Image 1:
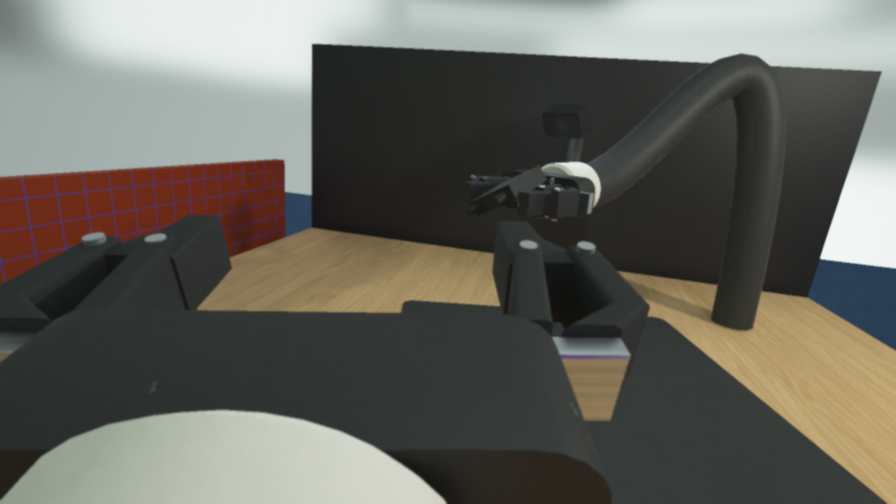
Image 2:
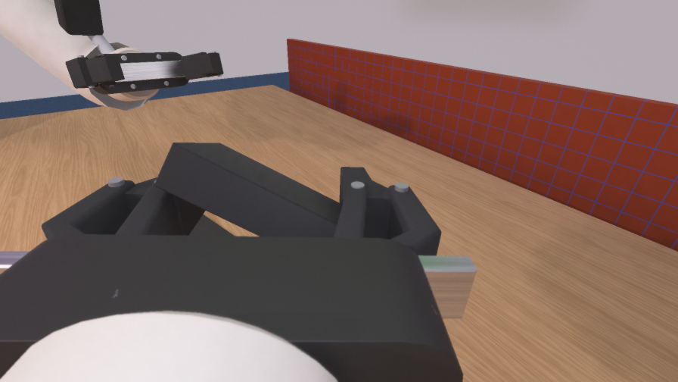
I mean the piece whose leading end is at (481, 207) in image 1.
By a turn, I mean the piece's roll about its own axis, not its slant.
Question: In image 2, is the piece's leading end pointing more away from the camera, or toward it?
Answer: away
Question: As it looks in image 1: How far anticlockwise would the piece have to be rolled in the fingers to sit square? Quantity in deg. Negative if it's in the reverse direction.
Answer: -26
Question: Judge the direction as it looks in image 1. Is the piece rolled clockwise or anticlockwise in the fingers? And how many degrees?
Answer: 26° anticlockwise
